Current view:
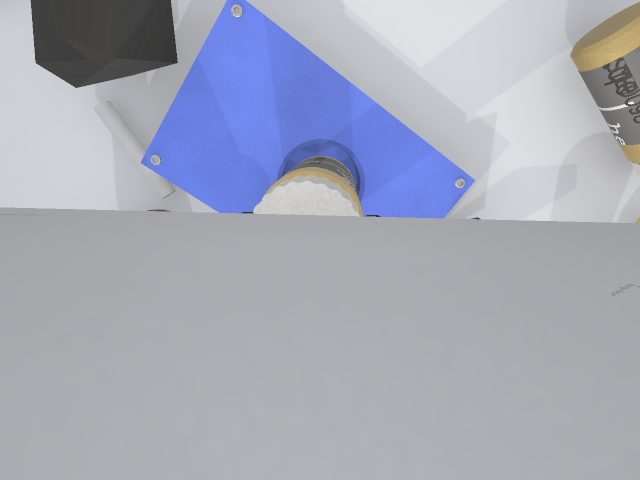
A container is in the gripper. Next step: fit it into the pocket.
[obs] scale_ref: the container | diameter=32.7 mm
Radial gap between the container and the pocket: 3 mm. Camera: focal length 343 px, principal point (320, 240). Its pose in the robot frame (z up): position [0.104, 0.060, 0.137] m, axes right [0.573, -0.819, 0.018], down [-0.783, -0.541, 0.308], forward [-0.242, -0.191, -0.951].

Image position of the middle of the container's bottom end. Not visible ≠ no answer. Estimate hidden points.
(321, 190)

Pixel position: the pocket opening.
(320, 185)

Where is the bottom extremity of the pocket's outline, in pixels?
(320, 223)

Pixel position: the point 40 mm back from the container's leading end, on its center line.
(315, 208)

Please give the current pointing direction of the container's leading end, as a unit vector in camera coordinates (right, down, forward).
[0.06, -0.31, 0.95]

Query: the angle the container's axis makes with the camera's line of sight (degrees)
10°

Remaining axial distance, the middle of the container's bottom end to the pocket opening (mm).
Hard to tell when looking along the axis: roughly 0 to 15 mm. A side view would help.

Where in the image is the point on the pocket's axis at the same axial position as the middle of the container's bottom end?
(321, 185)

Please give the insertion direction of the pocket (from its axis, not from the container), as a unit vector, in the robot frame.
[0.00, 0.00, -1.00]

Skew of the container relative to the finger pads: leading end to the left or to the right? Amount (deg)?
Right, 4°

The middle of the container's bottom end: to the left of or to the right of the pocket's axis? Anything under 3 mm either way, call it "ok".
ok

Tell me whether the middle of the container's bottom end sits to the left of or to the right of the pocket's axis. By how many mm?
0 mm

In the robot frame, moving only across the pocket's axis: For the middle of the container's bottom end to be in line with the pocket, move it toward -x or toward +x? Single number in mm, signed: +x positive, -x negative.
2

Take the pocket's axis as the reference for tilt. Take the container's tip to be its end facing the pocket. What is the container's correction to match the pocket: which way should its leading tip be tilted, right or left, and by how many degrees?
Left, 4 degrees

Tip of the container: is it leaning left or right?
Right.

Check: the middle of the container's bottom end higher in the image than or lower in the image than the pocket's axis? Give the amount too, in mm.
Lower, 2 mm

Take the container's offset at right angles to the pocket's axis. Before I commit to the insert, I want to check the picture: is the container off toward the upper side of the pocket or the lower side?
It's off toward the lower side in the picture.

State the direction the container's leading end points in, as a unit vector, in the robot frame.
[0.04, -0.06, -1.00]

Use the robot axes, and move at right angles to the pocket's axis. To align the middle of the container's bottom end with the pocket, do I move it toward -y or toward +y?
+y

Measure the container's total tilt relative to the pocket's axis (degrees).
4°
